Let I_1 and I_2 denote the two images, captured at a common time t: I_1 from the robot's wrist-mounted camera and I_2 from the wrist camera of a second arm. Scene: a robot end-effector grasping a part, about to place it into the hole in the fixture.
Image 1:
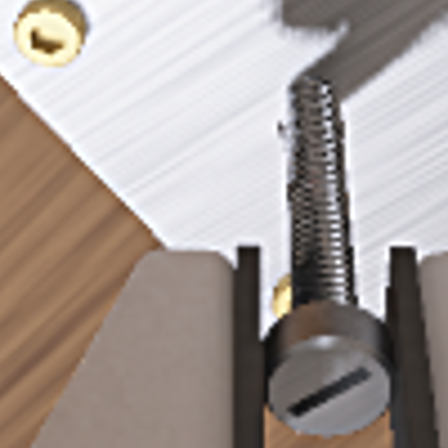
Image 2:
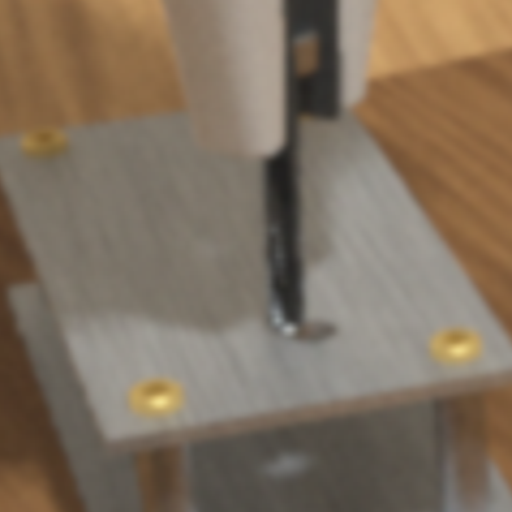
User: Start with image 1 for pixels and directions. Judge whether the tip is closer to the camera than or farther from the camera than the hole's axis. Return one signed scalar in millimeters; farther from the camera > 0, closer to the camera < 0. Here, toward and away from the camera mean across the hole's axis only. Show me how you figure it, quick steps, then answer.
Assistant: Image 1: tip at [312, 98], hole at [311, 129]
Image 2: tip at [286, 324], hole at [313, 331]
Let g be the gap along the axis, d the offset away from image 1's camera, and s the offset to the right in image 1
s ≈ -0.2 mm
In image 1 it looks -2.1 mm out along the axis: 0.57 g + 0.82 d = -2.1
In image 2 it looks 0.9 mm out along the axis: 0.9 g - 0.23 d + 0.37 s = 0.9
Solving: g = 0.4 mm, d = -2.8 mm
Answer: -2.8
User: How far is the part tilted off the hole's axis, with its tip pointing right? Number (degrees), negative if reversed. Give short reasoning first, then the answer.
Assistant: Tip at [312, 98]
20 mm back along its center line: [323, 283]
If it were straight, that would be at [289, 281]
The difference has a component of 33.7 px right
At about 16.84 px/mm, that's 33.7 / 16.84 = 2.0 mm
Its rear end leans asin(2.0 / 20) = 6° that way, so its tip points left
Answer: -6
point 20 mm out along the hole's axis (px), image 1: [289, 313]
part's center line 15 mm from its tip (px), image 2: [281, 178]
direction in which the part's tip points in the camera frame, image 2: [-0.04, 0.94, 0.35]
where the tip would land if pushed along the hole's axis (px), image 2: [286, 327]
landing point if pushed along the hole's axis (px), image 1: [312, 95]
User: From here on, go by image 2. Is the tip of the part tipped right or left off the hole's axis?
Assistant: left
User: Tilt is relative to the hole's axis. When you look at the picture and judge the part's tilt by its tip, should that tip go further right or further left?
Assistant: The tip should go further right.
